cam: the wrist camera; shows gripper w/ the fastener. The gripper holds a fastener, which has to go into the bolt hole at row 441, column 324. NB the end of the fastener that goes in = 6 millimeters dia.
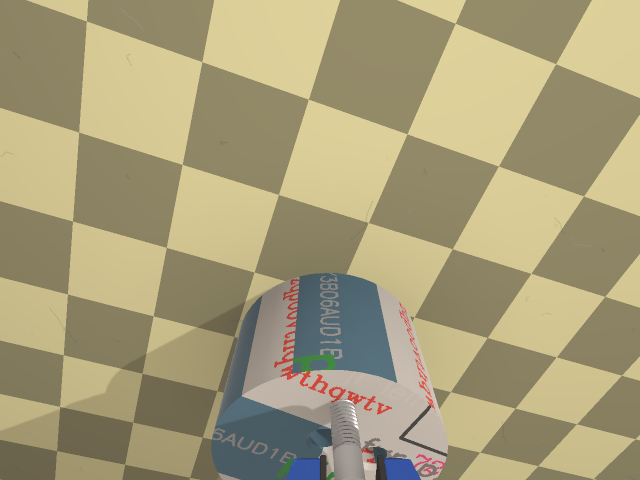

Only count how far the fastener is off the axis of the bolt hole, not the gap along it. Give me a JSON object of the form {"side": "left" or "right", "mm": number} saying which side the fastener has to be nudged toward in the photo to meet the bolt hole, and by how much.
{"side": "left", "mm": 4}
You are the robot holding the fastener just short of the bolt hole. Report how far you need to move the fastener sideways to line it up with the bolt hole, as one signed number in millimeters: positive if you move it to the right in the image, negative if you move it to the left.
-4 mm
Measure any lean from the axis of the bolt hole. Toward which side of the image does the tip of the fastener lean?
Left
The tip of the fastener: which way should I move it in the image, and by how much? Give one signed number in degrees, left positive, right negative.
-2°
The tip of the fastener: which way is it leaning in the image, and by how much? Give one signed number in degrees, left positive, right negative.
2°
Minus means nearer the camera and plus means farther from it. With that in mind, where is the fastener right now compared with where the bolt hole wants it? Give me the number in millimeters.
-12 mm
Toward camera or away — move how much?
12 mm away from the camera.
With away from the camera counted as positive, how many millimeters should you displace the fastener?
12 mm
